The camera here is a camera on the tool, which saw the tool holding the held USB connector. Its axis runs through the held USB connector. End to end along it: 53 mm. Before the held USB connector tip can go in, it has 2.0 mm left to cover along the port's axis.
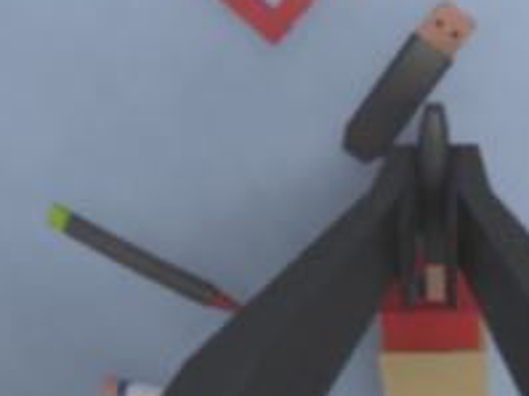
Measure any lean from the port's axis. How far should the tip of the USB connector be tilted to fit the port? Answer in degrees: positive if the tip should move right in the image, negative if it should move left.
+2.7°
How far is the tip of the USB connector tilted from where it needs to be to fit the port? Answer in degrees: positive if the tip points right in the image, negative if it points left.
-2.7°
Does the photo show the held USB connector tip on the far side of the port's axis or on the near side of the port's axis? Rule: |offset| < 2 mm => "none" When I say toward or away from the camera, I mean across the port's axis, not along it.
near side
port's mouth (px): x=423, y=284
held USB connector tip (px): x=436, y=288
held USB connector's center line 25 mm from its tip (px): x=434, y=209
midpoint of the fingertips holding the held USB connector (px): x=435, y=178
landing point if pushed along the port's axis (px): x=436, y=294
